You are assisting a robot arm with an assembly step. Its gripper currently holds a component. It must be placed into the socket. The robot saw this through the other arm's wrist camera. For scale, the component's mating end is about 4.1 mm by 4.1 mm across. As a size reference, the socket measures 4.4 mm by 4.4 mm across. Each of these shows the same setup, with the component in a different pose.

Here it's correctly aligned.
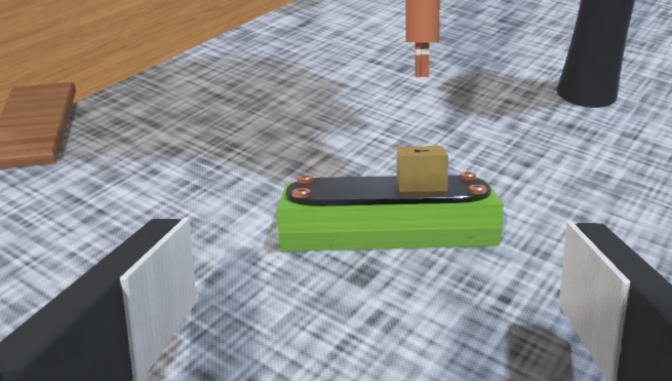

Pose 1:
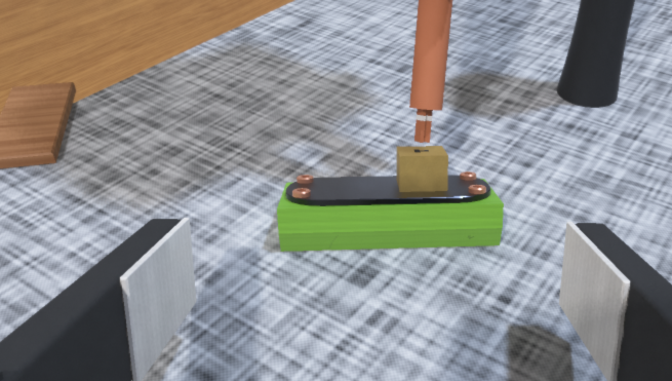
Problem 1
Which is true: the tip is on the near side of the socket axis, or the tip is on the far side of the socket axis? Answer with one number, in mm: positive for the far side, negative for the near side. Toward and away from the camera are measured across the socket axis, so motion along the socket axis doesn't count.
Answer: -2

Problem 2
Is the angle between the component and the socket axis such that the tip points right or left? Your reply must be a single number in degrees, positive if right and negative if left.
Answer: -5

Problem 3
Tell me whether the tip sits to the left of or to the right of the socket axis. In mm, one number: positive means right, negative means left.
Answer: 0

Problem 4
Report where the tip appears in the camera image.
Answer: [422, 142]

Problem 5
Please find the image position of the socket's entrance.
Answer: [421, 150]

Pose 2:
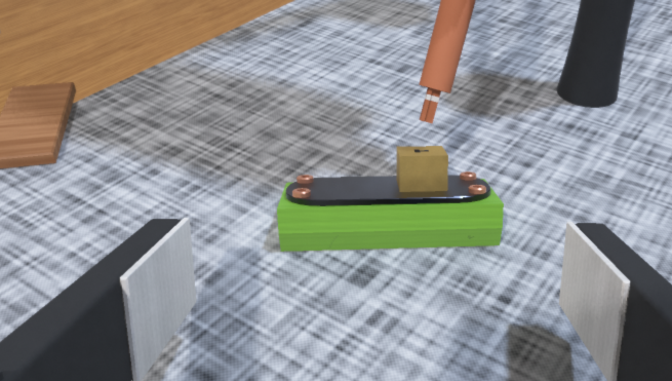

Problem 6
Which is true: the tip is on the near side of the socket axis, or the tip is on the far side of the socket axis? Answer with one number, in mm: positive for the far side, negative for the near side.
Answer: -1

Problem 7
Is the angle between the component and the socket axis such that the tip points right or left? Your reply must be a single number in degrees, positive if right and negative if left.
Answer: -15

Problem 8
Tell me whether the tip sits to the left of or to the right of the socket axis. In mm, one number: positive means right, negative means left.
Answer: 1

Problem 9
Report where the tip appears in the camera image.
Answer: [425, 121]

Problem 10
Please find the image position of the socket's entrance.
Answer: [421, 150]

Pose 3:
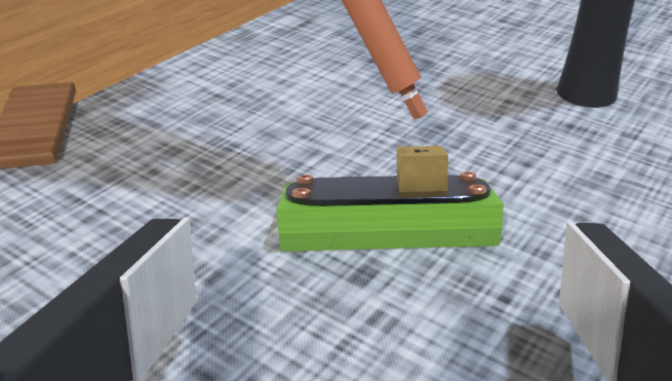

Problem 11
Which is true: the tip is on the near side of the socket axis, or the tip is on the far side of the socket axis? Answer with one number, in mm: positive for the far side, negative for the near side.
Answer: -4

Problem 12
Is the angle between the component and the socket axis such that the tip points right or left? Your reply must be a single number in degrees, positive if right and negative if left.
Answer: 28

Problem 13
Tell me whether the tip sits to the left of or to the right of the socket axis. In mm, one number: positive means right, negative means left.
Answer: 0

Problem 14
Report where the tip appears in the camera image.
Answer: [422, 115]

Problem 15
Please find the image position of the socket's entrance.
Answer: [421, 150]

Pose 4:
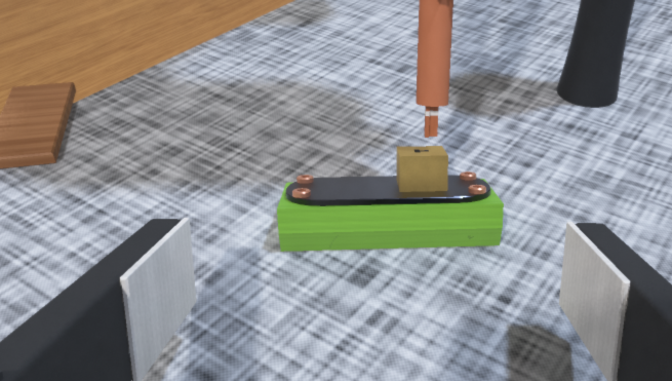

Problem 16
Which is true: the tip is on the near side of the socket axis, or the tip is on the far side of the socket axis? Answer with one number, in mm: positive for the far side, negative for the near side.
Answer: 2

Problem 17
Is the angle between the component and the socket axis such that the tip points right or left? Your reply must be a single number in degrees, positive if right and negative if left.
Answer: -2

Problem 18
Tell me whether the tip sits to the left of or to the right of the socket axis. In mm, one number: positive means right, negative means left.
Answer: 3

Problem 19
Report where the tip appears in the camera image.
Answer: [430, 136]

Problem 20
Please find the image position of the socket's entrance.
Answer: [421, 150]
